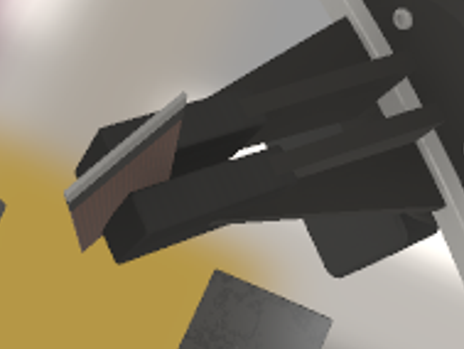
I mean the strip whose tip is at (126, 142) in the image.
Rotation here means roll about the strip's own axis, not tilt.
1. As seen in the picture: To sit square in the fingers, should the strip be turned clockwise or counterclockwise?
clockwise
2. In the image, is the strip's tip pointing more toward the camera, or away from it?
toward
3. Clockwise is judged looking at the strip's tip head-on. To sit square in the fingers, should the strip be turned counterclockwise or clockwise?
clockwise
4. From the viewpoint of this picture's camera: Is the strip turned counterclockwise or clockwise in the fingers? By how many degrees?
counterclockwise, 17 degrees
